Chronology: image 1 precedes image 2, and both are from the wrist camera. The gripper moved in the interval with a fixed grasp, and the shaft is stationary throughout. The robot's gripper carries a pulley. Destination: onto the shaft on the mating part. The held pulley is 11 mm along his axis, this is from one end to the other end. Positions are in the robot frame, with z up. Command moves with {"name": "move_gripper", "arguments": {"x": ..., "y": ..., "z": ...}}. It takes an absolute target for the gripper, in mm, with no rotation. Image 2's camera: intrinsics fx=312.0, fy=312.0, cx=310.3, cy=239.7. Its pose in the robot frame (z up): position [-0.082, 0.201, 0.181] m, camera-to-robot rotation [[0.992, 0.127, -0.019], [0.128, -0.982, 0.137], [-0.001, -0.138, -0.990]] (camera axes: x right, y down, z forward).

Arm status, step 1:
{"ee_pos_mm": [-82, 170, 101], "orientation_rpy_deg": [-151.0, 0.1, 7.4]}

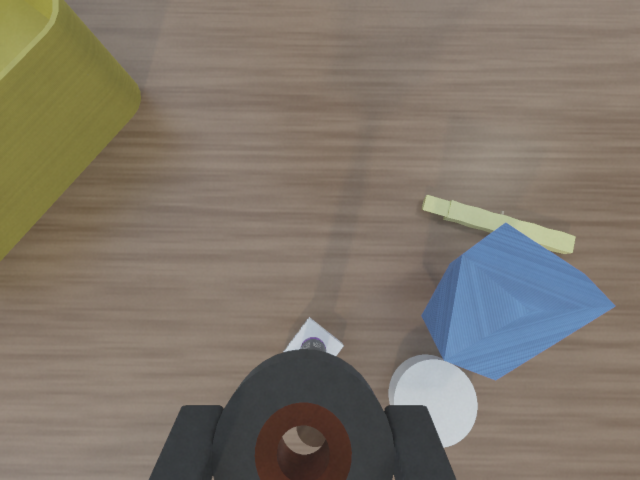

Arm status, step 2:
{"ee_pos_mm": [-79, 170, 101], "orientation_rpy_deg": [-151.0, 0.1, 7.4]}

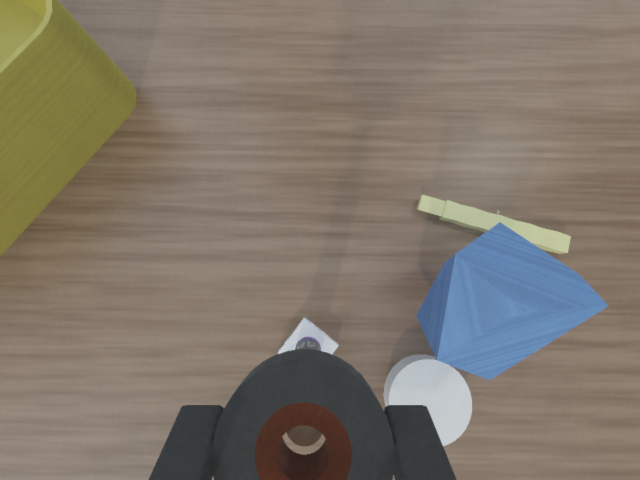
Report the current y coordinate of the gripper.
170
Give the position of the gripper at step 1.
[-82, 170, 101]
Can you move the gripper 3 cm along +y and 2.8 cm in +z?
{"name": "move_gripper", "arguments": {"x": -79, "y": 200, "z": 129}}
